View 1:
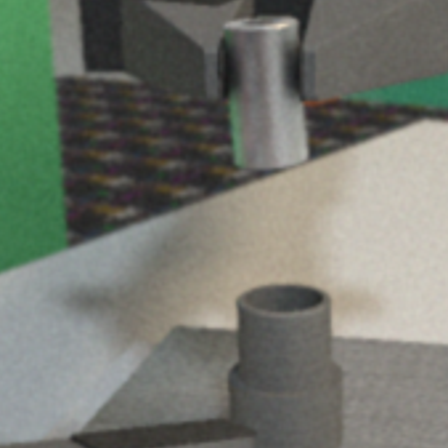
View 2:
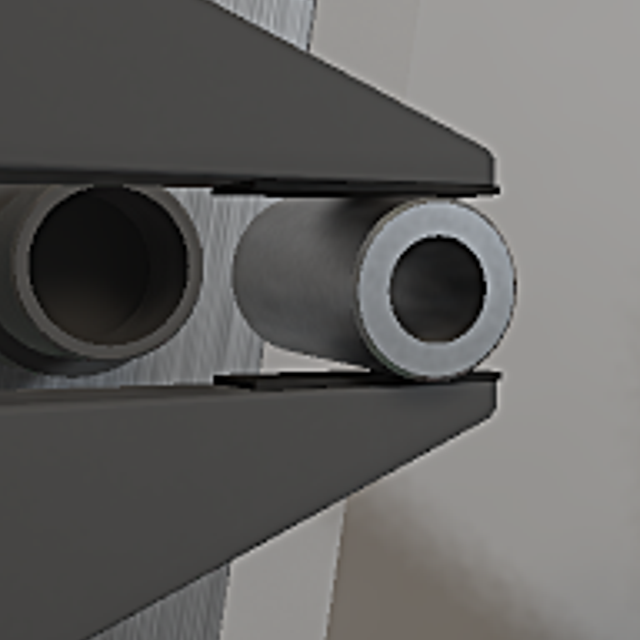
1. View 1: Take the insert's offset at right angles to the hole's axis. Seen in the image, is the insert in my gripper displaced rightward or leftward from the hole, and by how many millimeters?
Leftward, 1.7 mm
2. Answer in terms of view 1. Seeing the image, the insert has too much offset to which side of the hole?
The left
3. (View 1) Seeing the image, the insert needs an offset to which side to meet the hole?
The right
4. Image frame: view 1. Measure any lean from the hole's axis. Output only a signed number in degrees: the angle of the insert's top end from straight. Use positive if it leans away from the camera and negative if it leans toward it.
-2
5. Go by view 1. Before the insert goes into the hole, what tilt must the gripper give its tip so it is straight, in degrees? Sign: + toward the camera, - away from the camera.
+2°
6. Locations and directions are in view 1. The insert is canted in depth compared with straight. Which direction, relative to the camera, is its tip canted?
Away from the camera
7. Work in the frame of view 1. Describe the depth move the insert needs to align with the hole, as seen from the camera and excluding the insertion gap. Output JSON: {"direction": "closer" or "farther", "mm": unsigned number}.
{"direction": "farther", "mm": 8.5}
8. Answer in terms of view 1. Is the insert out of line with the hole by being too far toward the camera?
Yes
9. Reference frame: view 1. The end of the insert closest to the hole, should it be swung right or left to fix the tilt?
It should be swung left.
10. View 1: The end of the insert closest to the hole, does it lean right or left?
It leans right.
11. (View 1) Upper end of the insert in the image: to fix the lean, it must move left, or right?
right
